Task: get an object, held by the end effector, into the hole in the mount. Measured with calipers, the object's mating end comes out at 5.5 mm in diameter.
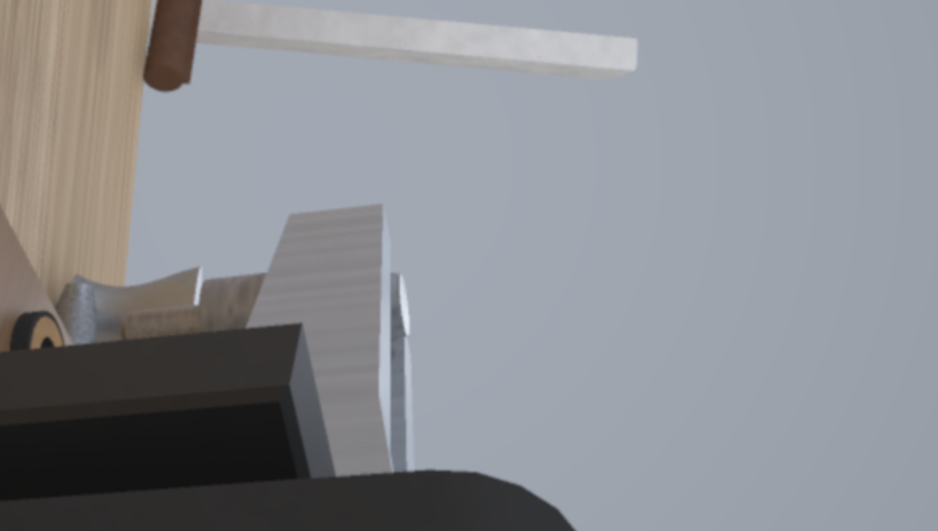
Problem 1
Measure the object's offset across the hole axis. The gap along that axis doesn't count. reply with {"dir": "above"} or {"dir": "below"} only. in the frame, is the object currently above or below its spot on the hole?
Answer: {"dir": "above"}
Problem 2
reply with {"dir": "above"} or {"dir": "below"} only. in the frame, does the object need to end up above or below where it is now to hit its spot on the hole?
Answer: {"dir": "below"}
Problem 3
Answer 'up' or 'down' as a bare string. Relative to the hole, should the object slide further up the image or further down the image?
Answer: down
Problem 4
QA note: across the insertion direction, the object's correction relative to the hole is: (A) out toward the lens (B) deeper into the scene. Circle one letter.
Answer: B
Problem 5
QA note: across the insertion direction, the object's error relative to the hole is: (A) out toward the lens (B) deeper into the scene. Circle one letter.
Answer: A
